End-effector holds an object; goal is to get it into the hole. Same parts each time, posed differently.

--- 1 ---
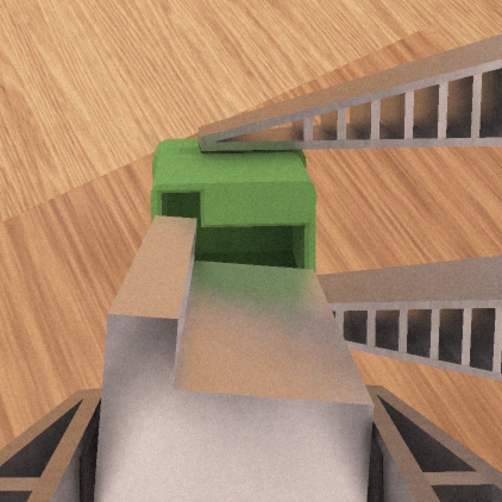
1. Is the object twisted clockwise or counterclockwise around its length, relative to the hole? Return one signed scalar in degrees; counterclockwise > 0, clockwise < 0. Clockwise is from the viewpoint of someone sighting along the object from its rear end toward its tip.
-5
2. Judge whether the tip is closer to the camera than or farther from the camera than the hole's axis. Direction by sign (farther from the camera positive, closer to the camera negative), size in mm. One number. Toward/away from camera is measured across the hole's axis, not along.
-1
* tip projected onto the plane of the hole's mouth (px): [226, 257]
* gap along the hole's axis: 22 mm

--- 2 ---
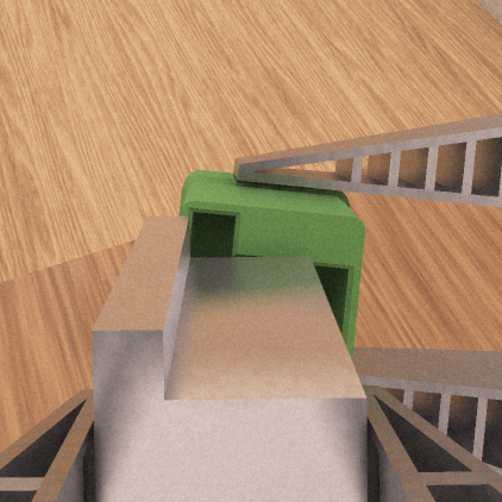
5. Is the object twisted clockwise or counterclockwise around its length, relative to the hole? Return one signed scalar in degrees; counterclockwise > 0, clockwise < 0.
7
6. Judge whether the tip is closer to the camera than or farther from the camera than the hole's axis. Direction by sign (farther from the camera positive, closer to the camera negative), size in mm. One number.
-3
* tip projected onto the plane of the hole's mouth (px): [229, 292]
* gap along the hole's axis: 2 mm

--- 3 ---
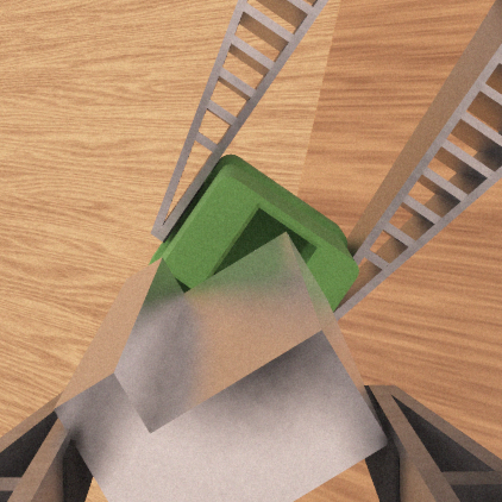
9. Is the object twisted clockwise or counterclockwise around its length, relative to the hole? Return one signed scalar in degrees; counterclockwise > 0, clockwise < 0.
-24
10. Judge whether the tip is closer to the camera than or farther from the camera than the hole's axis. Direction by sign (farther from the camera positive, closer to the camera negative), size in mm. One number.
-2
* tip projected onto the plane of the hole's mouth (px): [237, 281]
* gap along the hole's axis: 19 mm

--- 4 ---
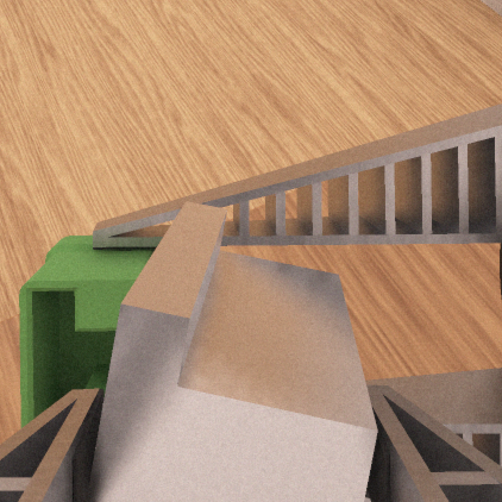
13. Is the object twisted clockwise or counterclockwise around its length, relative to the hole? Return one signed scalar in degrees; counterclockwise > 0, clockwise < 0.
-11
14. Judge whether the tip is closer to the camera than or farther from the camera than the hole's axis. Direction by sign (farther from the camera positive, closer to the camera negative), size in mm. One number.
-23
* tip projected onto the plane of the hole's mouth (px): [250, 288]
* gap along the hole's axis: 5 mm

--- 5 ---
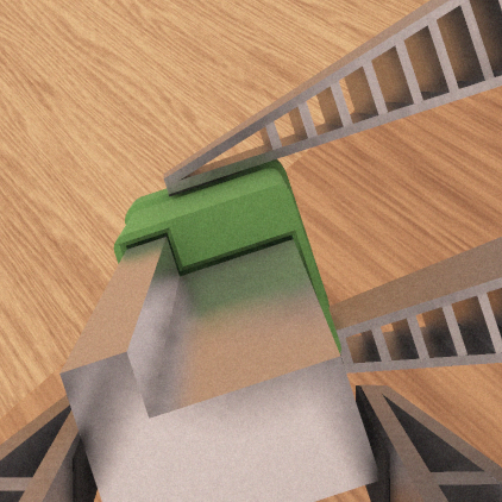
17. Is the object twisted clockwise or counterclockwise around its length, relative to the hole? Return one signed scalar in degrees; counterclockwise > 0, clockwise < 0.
0
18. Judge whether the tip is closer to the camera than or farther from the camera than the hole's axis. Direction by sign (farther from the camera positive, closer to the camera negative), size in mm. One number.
0
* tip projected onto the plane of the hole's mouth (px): [228, 298]
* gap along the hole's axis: 2 mm

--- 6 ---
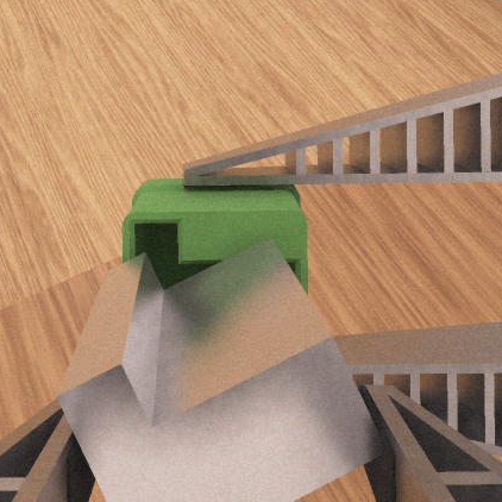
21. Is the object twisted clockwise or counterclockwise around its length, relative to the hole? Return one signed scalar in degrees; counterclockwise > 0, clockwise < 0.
25
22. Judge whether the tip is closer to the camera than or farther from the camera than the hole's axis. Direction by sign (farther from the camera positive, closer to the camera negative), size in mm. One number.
0
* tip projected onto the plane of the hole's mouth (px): [215, 303]
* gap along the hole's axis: 2 mm

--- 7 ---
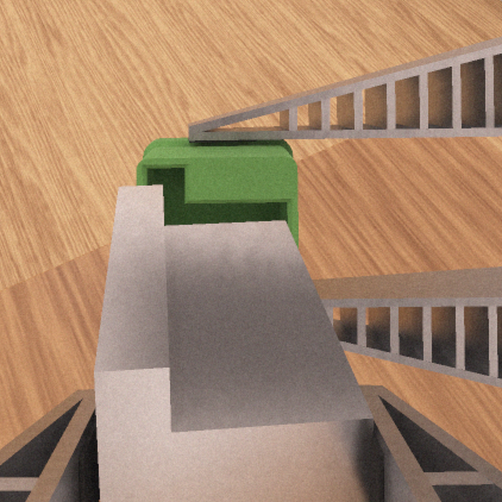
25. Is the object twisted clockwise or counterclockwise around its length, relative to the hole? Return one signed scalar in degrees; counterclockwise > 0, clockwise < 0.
0
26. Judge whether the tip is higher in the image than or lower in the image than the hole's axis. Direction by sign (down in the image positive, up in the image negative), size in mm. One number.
-1
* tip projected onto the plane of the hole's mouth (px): [207, 232]
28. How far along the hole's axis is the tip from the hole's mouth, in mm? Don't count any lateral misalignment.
Can't tell exactly from nearly end-on: about 21 to 40 mm. A look from the side would settle it.

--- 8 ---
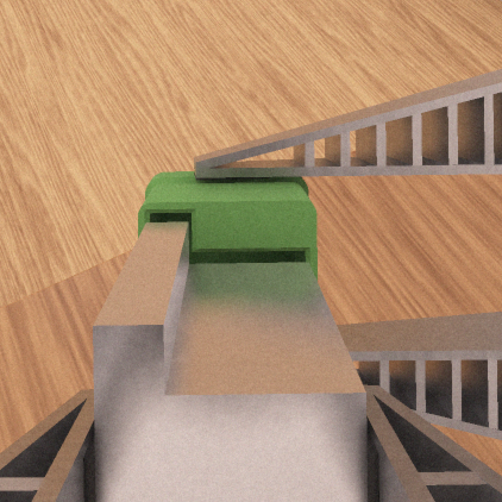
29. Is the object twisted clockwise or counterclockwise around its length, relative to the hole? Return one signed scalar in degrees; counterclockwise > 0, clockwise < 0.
0
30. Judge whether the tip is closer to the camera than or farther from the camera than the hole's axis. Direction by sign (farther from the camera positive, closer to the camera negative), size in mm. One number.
0
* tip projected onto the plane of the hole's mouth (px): [228, 290]
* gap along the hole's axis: 7 mm
